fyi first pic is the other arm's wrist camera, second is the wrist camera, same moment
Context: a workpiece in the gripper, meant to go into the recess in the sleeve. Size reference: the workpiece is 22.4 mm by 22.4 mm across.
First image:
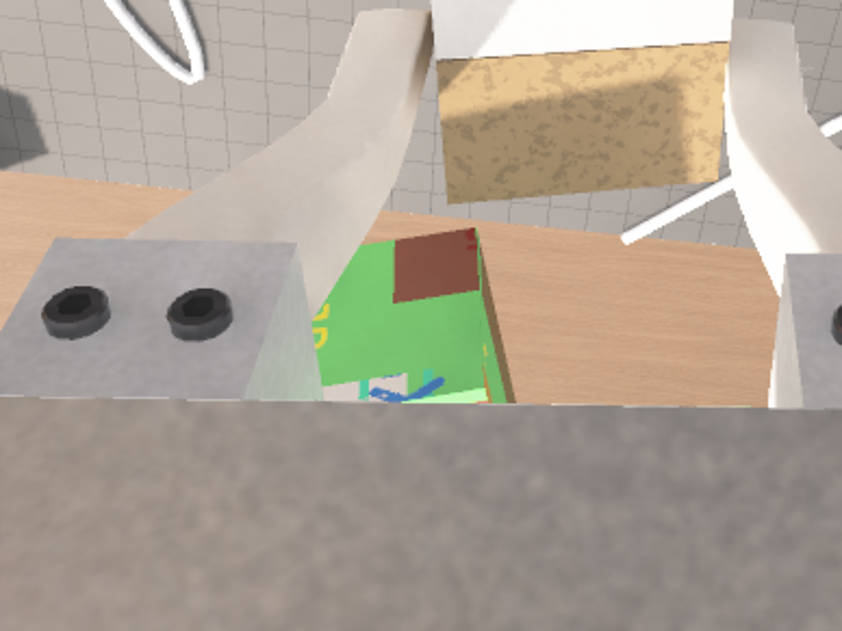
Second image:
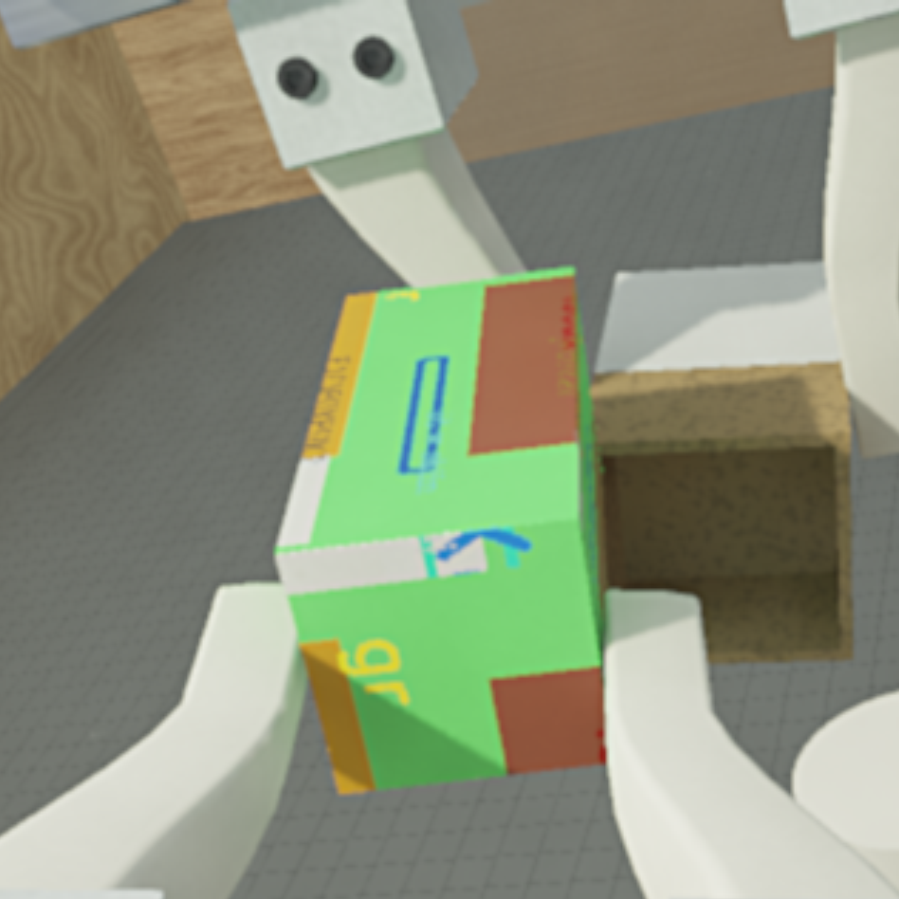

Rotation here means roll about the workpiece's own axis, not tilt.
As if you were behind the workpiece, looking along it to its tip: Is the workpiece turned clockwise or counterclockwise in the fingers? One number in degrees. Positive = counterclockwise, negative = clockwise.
9
